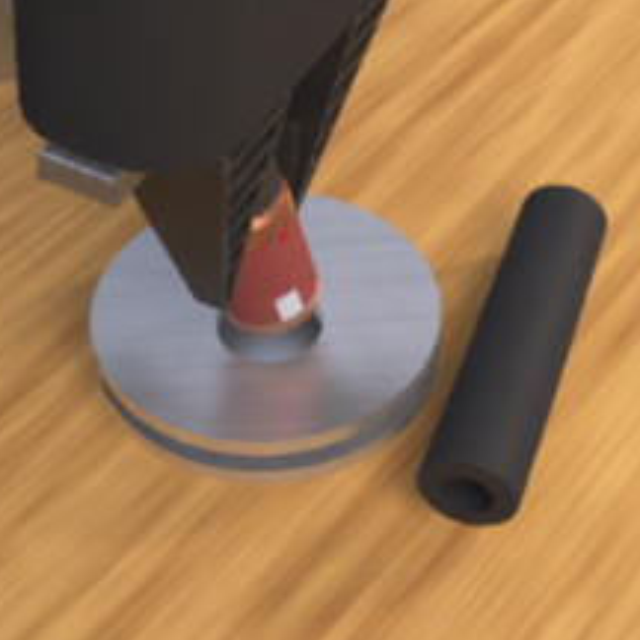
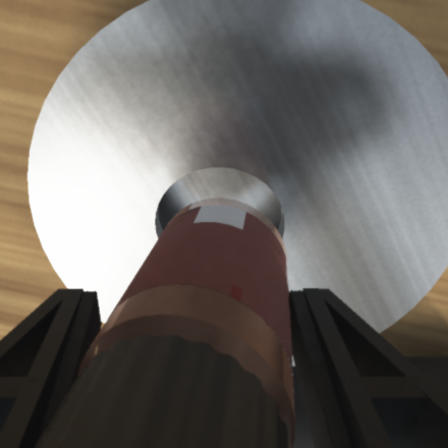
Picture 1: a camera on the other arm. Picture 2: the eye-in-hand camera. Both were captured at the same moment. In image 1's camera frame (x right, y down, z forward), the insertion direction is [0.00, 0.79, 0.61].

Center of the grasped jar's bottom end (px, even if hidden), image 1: [275, 302]
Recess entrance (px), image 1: [269, 322]
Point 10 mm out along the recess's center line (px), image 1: [267, 291]
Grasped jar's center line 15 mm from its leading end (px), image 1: [258, 258]
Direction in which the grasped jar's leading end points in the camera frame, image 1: [0.20, 0.74, 0.64]
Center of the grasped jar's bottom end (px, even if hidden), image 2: [223, 253]
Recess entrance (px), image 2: [219, 226]
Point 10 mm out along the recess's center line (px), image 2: [218, 259]
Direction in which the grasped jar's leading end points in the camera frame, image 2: [0.19, -0.21, 0.96]
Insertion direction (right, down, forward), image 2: [0.06, -0.37, 0.93]
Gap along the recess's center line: 6 mm
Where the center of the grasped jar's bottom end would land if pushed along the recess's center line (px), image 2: [223, 232]
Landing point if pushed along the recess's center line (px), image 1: [276, 322]
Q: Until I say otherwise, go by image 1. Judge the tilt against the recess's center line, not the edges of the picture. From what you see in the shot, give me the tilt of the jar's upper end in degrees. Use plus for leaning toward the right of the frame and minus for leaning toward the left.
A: -11.7°
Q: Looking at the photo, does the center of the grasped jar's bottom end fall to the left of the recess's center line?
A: No
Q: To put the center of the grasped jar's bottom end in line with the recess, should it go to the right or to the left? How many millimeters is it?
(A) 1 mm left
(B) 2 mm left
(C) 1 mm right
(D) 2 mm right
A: B
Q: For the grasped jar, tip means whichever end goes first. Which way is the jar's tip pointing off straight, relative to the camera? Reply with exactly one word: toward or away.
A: away
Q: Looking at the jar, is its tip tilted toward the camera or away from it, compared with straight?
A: away
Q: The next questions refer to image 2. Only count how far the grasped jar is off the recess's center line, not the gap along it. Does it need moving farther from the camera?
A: No.
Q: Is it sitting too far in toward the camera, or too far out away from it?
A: Too far out away from it
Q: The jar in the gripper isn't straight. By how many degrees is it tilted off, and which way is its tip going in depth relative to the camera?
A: 9.4°, tip away from the camera
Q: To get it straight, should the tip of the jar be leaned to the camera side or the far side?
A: Lean it 9.4° to the camera side.
